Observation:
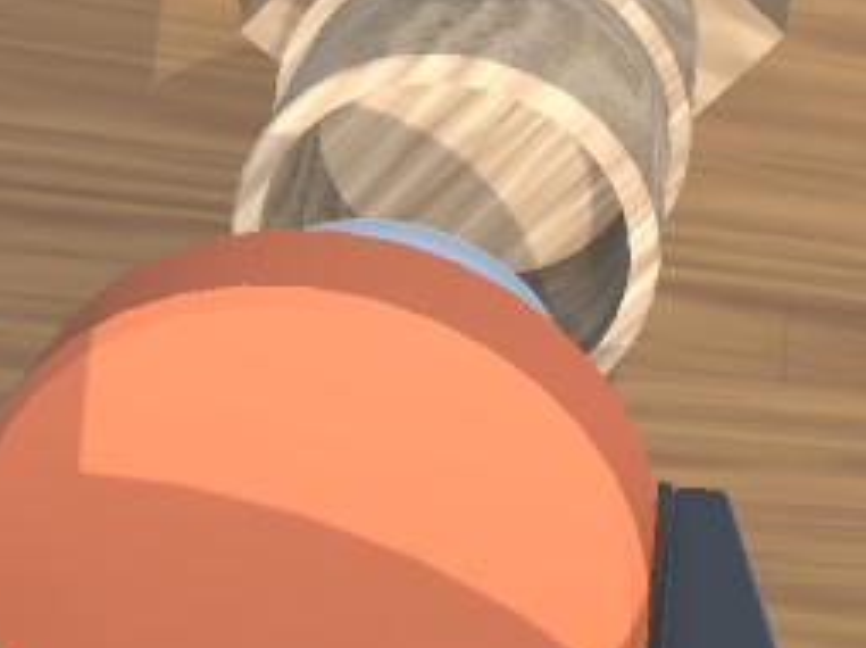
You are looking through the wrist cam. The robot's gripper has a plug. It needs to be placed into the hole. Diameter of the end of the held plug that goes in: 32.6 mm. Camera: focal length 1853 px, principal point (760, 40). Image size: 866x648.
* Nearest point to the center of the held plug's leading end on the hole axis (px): (402, 389)

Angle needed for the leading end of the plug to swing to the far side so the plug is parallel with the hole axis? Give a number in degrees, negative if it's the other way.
0
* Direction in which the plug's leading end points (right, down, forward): [0.03, -0.38, 0.93]
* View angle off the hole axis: 31 deg
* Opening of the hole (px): (445, 251)
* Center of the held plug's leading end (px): (386, 386)
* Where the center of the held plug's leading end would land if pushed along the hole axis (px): (430, 248)

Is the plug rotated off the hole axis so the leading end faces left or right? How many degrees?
2 deg right

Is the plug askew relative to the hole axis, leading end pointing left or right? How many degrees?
2 deg right
